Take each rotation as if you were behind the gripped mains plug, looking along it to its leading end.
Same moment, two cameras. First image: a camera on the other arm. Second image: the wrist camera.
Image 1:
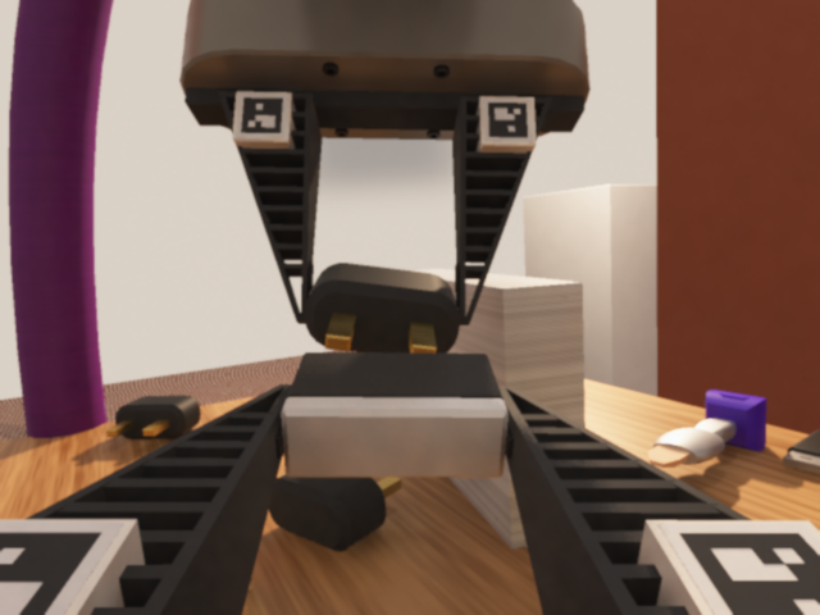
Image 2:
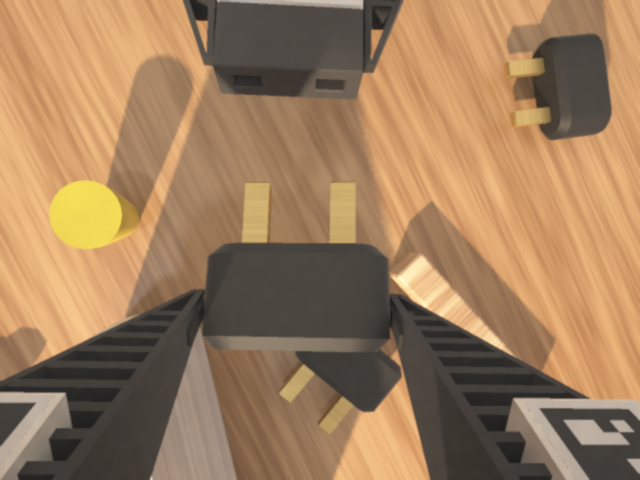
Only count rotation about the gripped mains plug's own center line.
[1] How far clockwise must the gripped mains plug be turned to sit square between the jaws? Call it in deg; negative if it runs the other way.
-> 7
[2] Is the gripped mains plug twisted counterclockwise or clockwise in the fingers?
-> Counterclockwise
